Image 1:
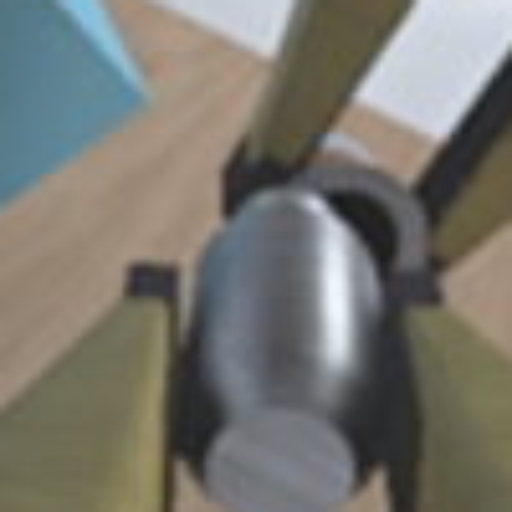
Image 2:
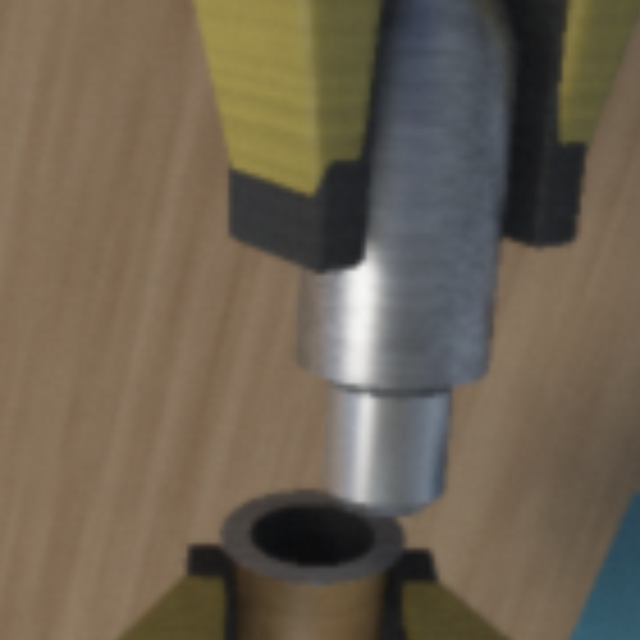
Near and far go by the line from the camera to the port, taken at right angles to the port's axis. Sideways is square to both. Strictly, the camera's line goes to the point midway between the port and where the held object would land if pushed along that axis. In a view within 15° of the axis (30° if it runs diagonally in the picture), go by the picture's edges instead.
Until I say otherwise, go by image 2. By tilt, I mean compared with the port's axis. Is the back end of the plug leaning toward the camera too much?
No
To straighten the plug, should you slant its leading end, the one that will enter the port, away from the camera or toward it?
away
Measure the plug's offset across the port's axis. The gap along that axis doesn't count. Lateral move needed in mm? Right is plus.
-6.6 mm
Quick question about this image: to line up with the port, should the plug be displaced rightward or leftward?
It should be displaced leftward.
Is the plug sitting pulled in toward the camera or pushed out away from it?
Pushed out away from the camera, 2.5 mm.
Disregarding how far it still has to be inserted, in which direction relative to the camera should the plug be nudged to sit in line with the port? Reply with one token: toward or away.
toward
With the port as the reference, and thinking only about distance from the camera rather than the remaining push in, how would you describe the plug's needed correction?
Closer to the camera
